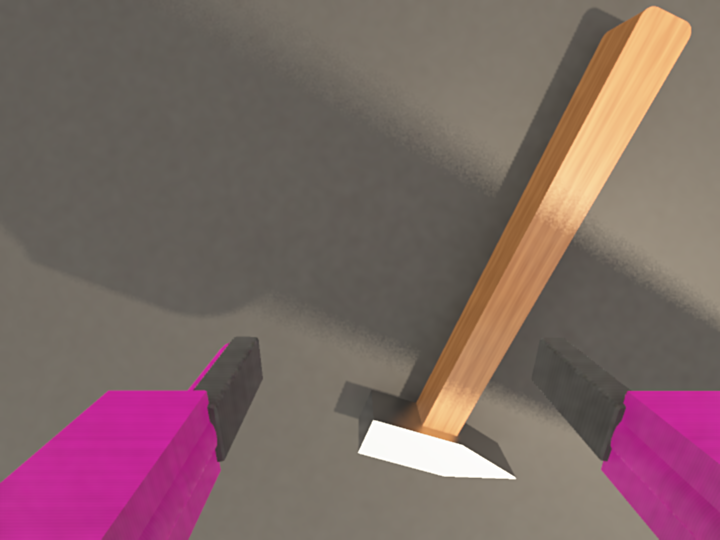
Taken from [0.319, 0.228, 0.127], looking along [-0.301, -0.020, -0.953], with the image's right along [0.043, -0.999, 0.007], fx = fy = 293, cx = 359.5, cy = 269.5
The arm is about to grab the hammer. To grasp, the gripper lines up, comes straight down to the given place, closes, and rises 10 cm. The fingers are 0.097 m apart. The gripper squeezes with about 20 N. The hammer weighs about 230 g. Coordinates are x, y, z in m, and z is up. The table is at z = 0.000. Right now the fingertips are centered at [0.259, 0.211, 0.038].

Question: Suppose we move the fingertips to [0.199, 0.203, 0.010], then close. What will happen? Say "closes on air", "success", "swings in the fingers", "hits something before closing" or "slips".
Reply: success
